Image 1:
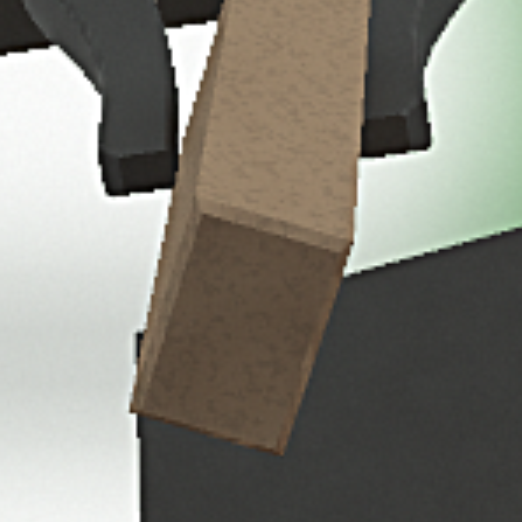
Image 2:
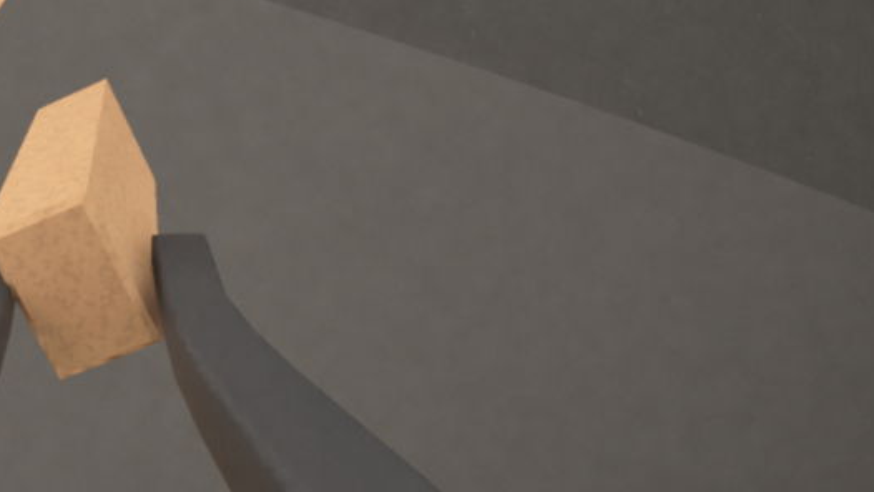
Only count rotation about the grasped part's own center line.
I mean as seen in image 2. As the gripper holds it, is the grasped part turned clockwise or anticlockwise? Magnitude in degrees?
anticlockwise, 25°
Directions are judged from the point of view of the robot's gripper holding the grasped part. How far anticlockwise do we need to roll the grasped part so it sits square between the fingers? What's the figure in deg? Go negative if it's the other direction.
-25
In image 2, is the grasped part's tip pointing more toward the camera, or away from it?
away
